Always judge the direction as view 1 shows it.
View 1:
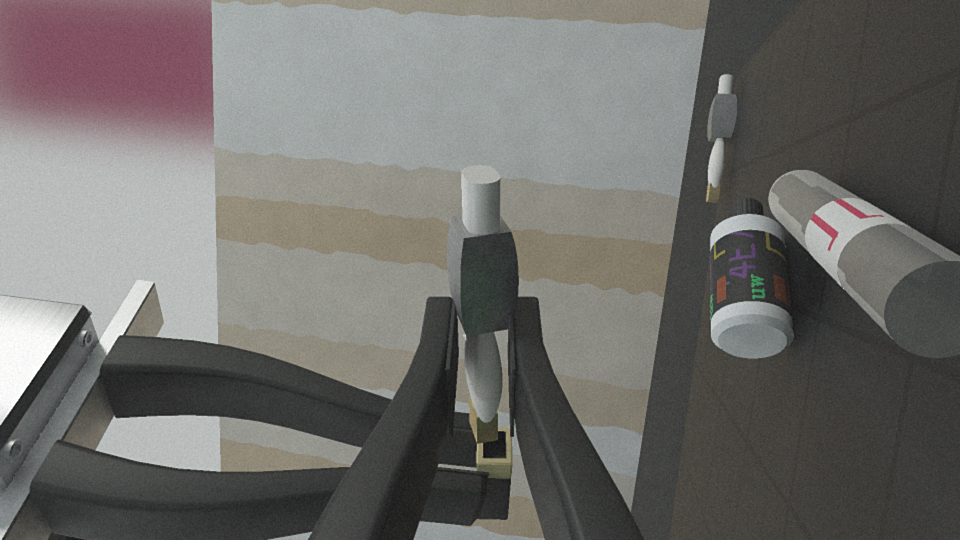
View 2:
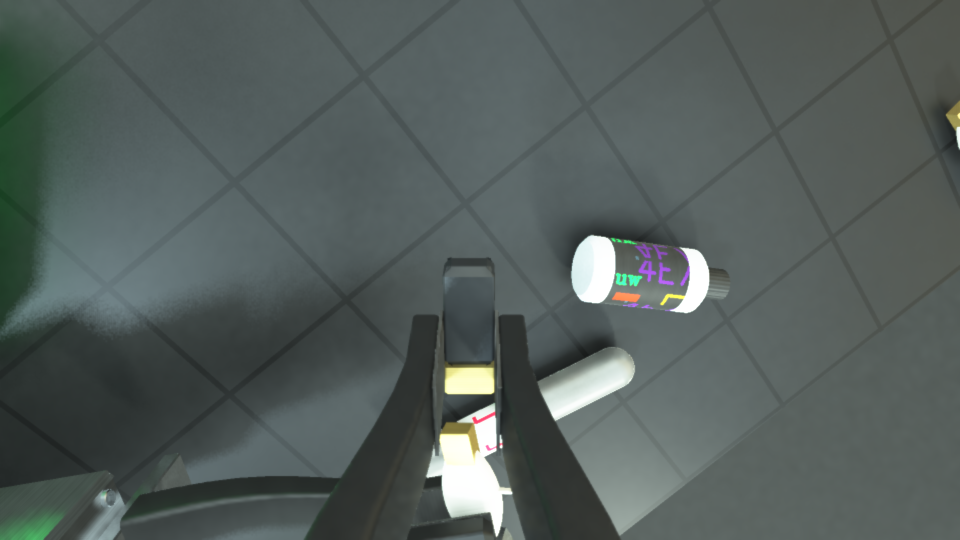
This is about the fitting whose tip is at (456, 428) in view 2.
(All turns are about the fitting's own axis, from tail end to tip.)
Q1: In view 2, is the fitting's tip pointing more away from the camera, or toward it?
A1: toward

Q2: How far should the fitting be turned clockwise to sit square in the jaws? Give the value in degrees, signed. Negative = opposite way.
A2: 16
